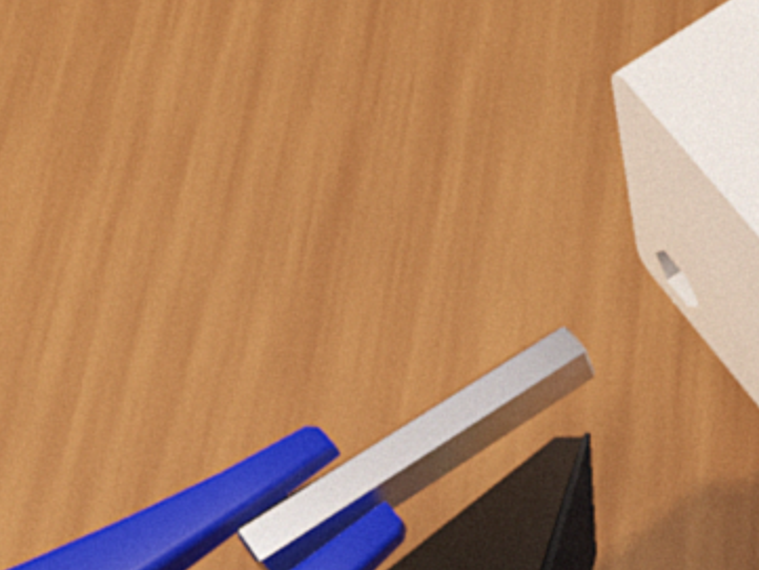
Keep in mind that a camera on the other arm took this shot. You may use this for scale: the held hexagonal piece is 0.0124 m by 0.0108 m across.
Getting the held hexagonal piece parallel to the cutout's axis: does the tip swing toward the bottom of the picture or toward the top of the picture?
Up

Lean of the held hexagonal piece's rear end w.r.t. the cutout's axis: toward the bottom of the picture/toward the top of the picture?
Up

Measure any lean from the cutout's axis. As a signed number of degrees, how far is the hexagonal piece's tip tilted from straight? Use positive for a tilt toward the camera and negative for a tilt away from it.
-9°

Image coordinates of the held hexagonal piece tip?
(577, 350)

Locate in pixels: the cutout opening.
(676, 279)

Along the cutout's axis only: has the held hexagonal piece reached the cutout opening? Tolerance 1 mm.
No

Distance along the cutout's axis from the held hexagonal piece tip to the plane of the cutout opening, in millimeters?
22.9 mm

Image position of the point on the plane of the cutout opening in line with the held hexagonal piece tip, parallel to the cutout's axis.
(676, 282)

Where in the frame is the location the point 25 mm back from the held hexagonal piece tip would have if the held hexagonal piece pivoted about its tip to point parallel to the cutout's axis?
(464, 427)
